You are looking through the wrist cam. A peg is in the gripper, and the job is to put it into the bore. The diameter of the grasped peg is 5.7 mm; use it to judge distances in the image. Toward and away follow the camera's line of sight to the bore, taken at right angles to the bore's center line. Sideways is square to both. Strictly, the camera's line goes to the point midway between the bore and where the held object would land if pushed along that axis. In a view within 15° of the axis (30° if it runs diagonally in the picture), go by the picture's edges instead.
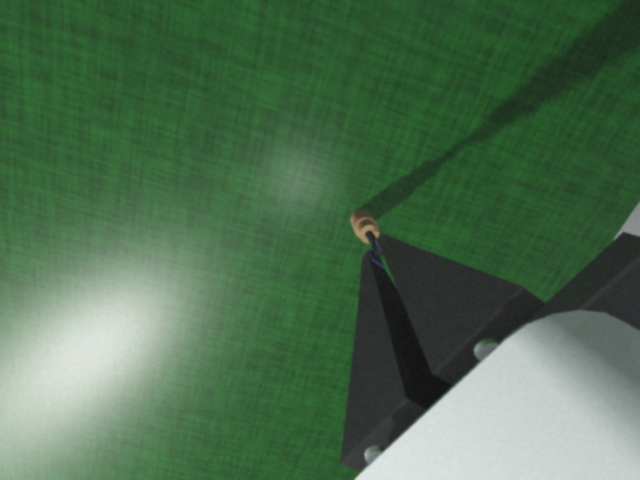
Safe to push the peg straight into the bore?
Yes. It's lined up and straight, so push it straight in.

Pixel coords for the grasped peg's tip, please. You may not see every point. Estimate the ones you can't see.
(370, 235)

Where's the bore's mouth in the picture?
(369, 234)

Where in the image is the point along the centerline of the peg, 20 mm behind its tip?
(375, 246)

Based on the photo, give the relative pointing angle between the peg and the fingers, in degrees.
0.0

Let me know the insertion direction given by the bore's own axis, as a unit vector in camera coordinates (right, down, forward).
[0.00, -0.32, 0.95]

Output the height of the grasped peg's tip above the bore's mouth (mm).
3.9

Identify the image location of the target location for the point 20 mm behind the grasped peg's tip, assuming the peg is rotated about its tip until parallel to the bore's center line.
(375, 246)

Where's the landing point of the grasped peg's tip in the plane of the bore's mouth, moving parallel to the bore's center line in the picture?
(369, 234)

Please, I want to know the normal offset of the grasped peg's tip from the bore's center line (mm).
0.1
